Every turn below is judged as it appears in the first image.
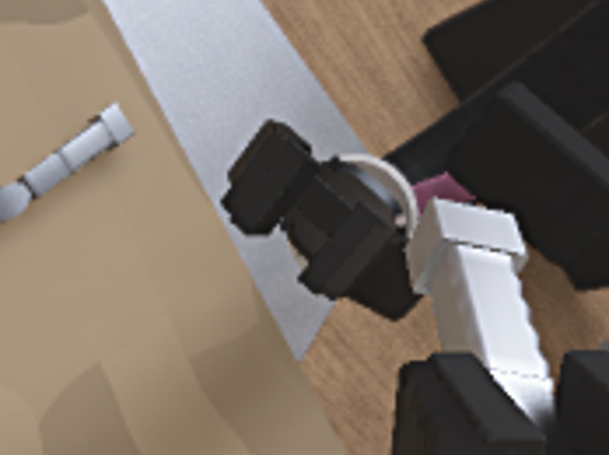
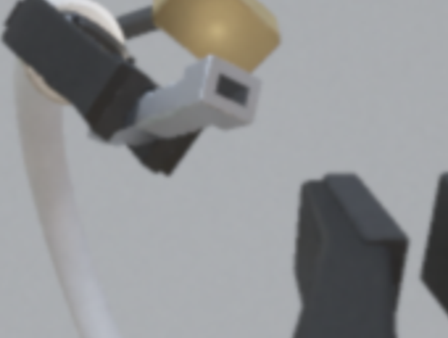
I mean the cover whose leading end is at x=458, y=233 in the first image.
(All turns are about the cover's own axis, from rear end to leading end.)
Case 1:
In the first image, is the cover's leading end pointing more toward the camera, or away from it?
Away

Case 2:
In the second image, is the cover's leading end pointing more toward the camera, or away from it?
Toward

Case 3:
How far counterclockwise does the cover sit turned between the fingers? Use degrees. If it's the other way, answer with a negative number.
-13.1
